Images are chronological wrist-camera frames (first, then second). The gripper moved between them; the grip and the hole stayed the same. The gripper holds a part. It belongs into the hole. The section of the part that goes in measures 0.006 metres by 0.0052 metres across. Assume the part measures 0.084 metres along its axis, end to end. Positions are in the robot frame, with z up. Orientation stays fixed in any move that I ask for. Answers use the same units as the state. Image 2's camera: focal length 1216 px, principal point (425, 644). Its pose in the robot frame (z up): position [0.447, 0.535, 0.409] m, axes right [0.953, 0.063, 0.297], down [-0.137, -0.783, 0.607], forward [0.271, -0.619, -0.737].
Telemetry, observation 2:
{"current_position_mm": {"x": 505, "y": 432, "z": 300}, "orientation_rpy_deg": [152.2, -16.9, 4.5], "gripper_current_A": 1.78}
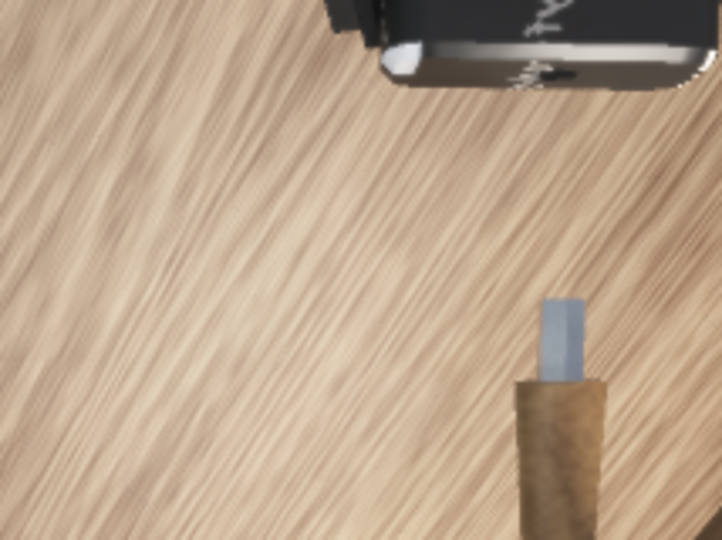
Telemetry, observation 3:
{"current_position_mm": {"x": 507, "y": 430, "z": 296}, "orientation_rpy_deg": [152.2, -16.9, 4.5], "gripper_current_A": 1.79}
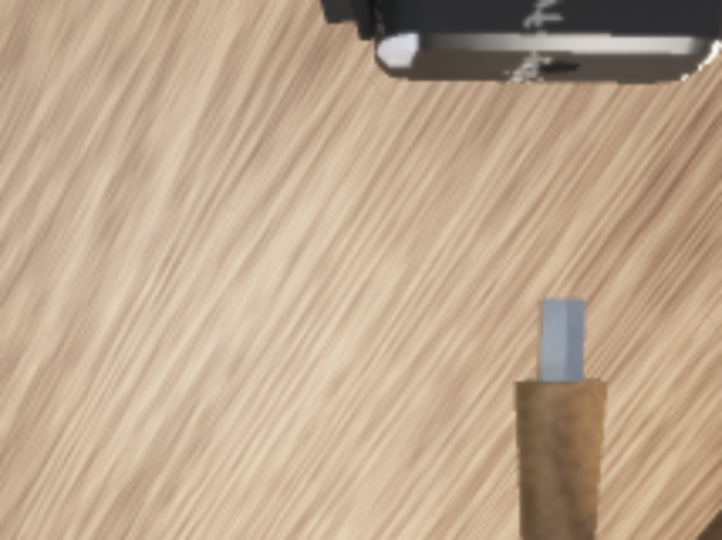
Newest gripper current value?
1.79 A
